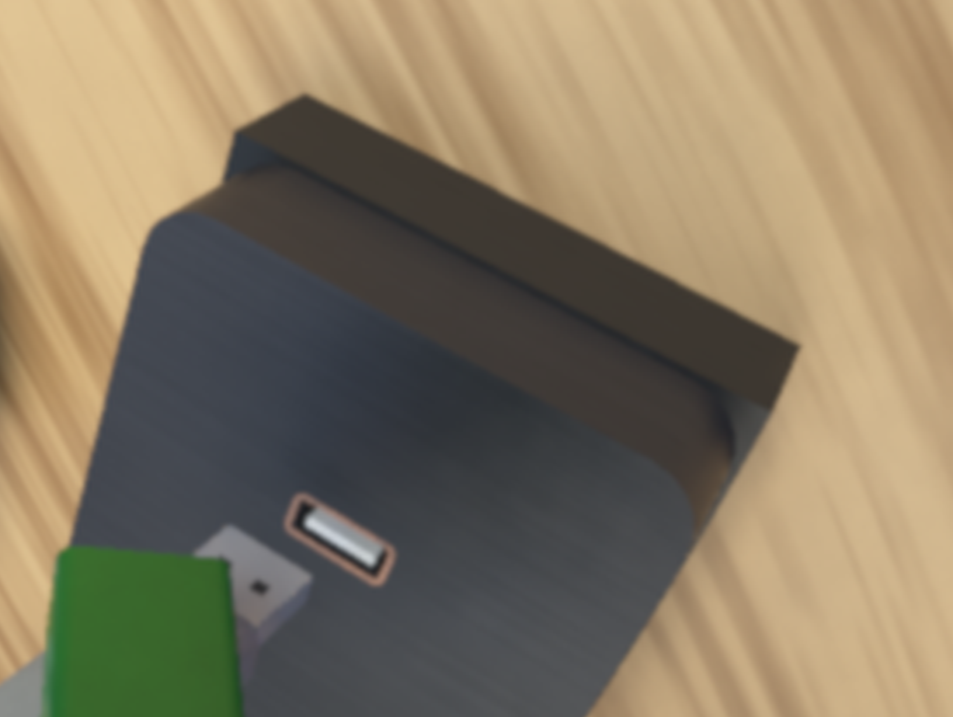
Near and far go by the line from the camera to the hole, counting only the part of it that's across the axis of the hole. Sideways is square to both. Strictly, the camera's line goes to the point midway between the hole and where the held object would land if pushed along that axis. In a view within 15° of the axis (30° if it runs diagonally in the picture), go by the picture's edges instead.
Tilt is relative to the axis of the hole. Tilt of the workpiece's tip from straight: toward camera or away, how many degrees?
Toward, 5.6°
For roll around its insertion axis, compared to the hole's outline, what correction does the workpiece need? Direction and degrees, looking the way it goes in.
Clockwise 5.0°
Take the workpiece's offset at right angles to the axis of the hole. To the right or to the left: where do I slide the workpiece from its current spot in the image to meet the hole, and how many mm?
To the right, 4.0 mm
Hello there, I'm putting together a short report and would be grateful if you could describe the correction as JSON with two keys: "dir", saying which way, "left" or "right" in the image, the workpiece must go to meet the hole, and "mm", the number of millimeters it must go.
{"dir": "right", "mm": 4.0}
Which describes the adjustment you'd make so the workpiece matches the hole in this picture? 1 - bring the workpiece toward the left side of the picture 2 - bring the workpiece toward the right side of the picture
2
